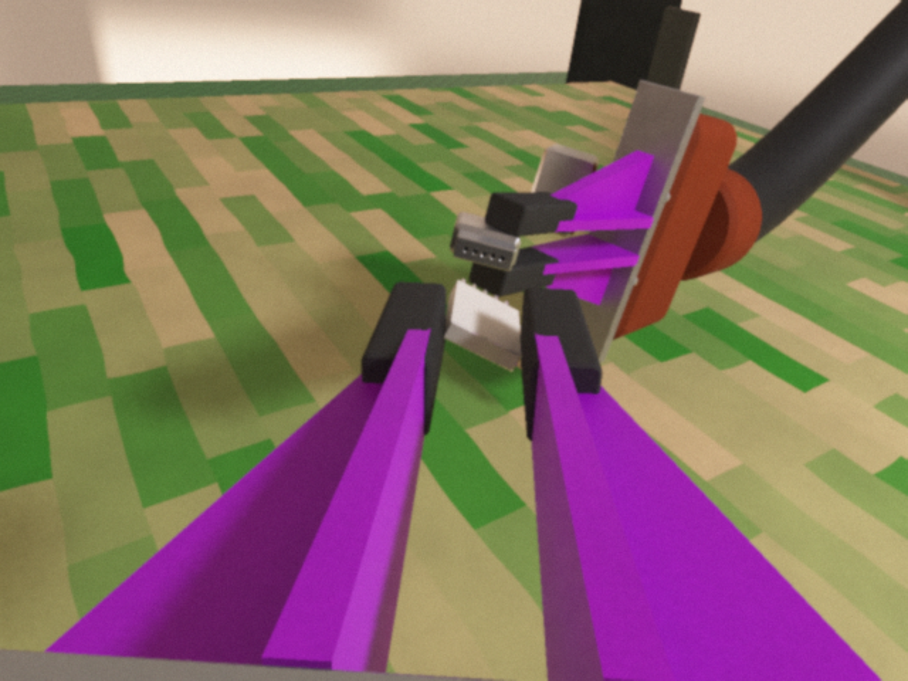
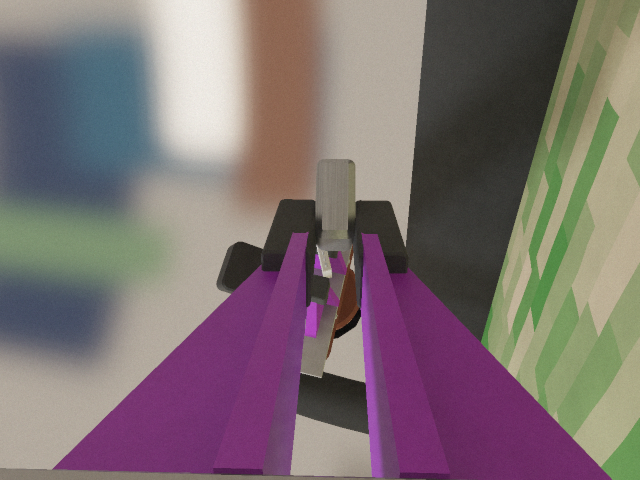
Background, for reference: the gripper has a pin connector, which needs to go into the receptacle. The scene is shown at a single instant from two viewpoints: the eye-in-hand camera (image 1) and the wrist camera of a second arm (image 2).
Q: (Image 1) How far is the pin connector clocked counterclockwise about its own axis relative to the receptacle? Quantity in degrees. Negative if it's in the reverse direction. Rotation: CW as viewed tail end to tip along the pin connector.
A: -13.6
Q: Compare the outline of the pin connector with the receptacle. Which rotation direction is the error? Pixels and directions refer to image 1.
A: Clockwise
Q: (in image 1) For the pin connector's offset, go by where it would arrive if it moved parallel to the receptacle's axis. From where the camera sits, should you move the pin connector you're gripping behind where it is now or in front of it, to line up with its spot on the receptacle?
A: Behind
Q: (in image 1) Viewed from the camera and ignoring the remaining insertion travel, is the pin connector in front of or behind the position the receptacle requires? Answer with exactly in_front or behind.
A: in_front
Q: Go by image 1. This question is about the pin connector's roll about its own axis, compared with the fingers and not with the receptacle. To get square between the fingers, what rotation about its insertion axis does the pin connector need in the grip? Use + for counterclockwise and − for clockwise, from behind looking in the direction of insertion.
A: 25.9°
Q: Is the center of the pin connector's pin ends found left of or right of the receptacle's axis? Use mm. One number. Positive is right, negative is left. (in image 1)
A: 0.6
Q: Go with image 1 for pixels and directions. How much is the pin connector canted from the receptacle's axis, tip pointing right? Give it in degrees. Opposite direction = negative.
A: 0.0
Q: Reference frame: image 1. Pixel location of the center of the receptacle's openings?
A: (484, 254)
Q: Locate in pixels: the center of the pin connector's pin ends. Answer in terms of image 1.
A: (484, 292)
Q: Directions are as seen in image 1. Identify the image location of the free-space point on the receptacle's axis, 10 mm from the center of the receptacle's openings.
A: (483, 265)
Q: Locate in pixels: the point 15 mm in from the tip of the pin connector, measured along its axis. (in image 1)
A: (483, 319)
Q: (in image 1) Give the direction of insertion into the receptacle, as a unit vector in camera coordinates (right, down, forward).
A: [0.04, -0.42, 0.91]
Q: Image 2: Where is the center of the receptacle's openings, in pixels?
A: (335, 222)
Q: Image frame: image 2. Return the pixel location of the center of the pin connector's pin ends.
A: (322, 250)
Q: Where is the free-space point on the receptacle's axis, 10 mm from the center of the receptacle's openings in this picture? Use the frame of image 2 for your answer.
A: (334, 231)
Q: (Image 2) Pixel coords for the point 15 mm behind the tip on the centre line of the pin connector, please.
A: (323, 257)
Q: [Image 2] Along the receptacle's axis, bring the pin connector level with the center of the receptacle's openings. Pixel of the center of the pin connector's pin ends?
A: (319, 221)
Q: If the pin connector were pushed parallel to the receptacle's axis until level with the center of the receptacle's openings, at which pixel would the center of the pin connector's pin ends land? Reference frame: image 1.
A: (487, 238)
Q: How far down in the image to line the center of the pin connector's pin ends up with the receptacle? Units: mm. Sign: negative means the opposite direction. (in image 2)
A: 0.4
